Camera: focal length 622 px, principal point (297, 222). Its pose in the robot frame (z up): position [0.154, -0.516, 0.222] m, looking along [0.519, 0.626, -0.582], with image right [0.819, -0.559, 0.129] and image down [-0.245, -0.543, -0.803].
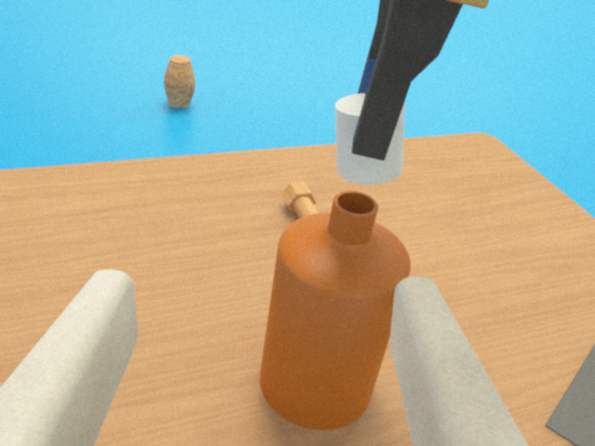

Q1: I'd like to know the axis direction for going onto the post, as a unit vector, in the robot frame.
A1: [0.00, 0.00, -1.00]
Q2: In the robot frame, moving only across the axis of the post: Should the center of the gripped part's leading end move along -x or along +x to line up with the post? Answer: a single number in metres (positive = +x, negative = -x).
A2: -0.0017
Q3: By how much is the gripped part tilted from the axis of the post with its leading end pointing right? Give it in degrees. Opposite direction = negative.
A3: 11
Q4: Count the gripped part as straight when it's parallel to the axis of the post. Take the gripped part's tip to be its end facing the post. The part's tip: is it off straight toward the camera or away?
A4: Toward, by 4°.
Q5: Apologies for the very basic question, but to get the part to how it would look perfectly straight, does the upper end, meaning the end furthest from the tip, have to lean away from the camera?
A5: No
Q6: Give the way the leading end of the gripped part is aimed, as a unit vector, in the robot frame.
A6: [0.09, -0.19, -0.98]
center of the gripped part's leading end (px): (369, 170)
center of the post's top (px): (355, 203)
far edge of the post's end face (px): (358, 191)
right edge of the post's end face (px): (378, 208)
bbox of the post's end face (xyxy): [333, 190, 378, 216]
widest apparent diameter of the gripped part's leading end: 65 px
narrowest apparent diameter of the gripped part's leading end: 28 px
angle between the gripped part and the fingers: 16°
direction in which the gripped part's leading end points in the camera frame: [0.05, 0.86, 0.50]
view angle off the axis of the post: 57°
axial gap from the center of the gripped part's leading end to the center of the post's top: 0.0143 m
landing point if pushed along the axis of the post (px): (361, 203)
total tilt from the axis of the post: 12°
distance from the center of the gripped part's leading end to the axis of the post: 0.0022 m
